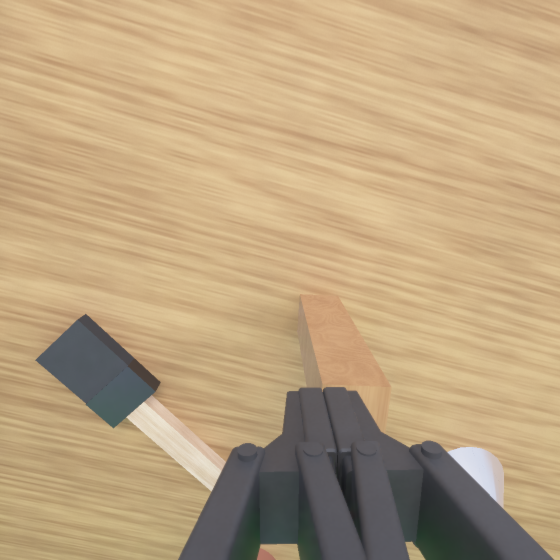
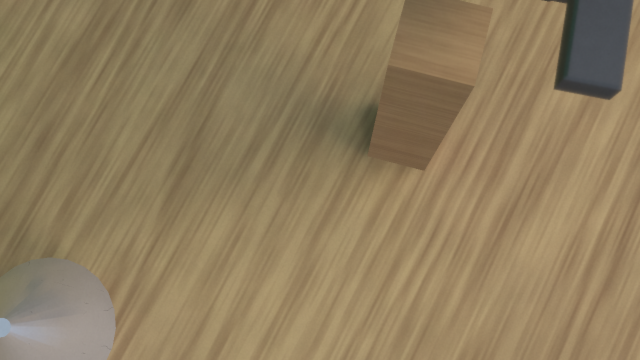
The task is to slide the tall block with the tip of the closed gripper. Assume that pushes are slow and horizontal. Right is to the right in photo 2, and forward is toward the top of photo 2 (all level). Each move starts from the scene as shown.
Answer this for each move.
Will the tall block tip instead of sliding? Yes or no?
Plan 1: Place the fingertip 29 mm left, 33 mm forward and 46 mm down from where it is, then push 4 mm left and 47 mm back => Yes
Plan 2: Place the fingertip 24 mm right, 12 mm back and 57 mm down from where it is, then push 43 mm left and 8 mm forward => Yes
